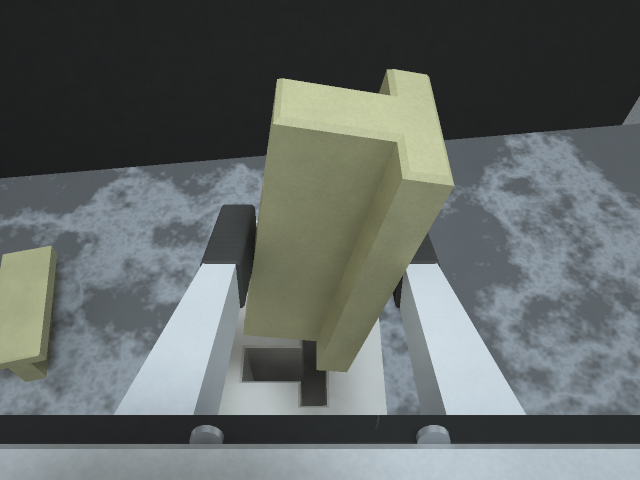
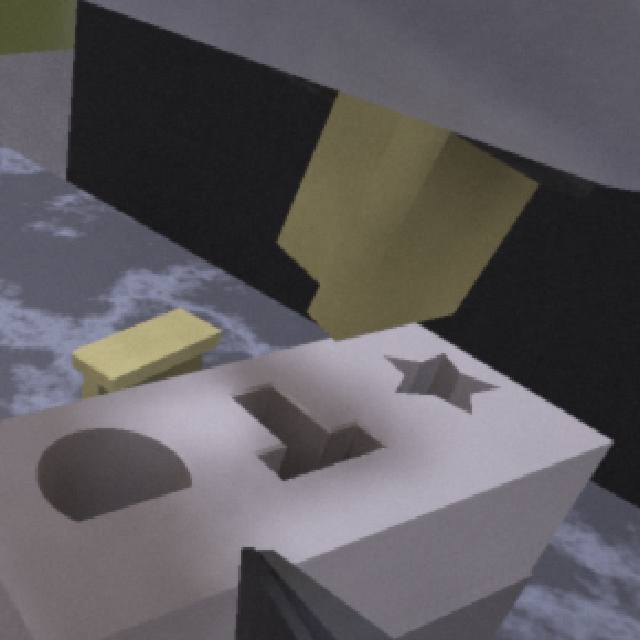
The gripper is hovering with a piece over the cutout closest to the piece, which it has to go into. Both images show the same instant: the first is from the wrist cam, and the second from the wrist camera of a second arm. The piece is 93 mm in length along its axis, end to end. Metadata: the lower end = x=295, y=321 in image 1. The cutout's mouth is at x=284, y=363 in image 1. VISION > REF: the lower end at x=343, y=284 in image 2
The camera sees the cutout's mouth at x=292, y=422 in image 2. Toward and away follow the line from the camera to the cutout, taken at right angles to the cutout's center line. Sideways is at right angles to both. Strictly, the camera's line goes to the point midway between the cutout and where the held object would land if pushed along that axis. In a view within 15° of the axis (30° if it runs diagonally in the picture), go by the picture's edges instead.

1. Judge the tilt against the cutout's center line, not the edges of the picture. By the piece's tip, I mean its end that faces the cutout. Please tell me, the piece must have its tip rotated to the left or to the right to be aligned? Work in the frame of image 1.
To the right.

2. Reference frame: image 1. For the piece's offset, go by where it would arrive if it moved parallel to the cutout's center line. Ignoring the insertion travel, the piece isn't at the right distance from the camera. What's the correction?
Move it farther from the camera.

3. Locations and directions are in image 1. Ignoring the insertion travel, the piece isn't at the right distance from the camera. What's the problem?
It's too close to the camera.

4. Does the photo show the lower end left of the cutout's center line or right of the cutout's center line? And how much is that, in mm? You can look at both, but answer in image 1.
right, 5.9 mm

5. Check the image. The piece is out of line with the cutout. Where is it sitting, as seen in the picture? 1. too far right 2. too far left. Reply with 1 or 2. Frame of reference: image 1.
1

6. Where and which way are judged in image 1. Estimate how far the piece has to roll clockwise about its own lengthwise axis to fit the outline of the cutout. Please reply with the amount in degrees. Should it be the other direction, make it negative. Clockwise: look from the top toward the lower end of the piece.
0

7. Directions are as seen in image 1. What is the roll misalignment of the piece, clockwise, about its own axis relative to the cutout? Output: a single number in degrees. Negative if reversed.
0
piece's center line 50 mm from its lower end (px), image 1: x=322, y=235
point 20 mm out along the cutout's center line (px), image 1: x=282, y=343
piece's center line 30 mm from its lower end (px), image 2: x=404, y=166
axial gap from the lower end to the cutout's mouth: 47.1 mm
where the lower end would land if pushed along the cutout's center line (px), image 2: x=295, y=440
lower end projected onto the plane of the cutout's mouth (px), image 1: x=299, y=373

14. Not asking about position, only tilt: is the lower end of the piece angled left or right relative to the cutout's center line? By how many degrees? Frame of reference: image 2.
left, 8°

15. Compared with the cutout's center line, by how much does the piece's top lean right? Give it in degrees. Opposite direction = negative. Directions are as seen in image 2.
8

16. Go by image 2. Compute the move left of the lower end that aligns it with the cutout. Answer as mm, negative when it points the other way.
2.0

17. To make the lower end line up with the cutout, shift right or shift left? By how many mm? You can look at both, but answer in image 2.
left, 2.0 mm

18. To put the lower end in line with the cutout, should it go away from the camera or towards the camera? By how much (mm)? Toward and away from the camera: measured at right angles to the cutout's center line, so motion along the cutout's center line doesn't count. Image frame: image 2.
away, 7.8 mm

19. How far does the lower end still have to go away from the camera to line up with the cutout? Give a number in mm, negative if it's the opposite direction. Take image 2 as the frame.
7.8
